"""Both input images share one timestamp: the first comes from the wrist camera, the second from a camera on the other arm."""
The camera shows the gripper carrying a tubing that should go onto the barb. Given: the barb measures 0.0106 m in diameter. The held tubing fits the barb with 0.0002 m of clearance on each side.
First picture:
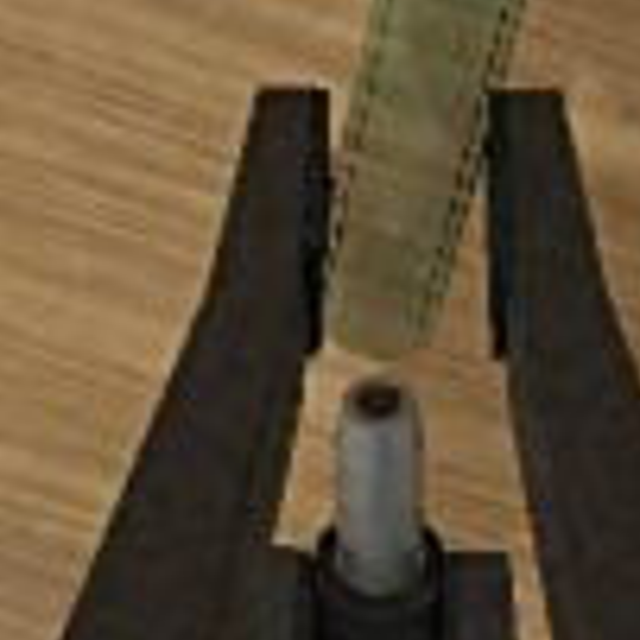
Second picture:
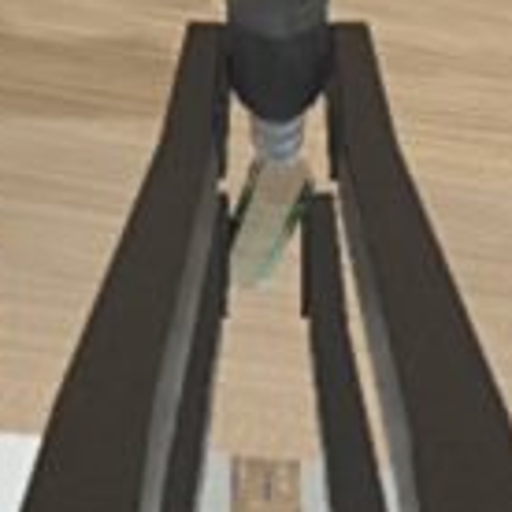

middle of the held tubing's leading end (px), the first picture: [371, 313]
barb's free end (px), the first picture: [379, 401]
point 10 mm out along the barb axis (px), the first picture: [379, 334]
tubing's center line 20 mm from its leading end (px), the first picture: [407, 170]
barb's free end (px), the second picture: [277, 148]
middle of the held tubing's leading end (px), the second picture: [281, 178]
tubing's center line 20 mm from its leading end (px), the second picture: [265, 217]
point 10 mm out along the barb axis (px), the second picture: [277, 171]
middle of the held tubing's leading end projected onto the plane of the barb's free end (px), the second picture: [281, 149]
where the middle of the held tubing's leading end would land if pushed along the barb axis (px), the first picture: [372, 402]
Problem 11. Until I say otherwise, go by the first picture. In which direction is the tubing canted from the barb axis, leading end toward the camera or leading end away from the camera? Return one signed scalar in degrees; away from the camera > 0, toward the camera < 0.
+1
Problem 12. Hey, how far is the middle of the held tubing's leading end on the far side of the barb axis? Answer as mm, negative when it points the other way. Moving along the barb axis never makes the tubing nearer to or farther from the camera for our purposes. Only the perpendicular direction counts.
0
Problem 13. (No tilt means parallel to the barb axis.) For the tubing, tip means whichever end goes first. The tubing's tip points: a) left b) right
a
